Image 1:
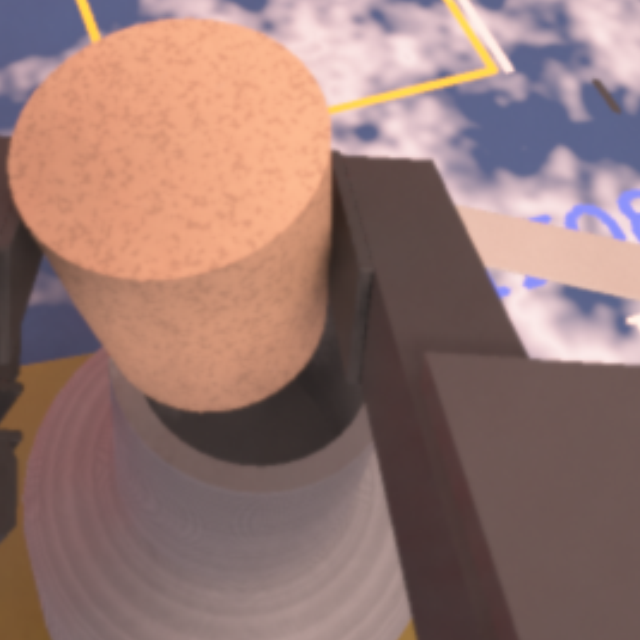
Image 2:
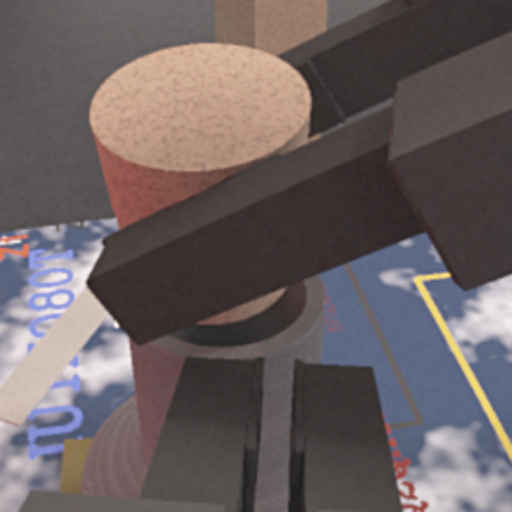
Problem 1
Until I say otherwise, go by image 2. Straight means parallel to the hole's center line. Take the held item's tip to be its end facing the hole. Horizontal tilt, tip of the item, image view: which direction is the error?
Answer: Right
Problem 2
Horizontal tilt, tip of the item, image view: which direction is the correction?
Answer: Left
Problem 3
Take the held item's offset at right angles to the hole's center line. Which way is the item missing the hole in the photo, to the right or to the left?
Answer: It's missing it to the left.
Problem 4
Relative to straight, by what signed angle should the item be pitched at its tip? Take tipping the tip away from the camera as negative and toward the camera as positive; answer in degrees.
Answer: +10.2°
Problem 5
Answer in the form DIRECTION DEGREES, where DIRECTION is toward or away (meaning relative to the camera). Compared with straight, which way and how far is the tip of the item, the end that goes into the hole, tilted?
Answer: away 10.2
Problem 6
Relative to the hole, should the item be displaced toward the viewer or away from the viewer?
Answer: Away from the viewer
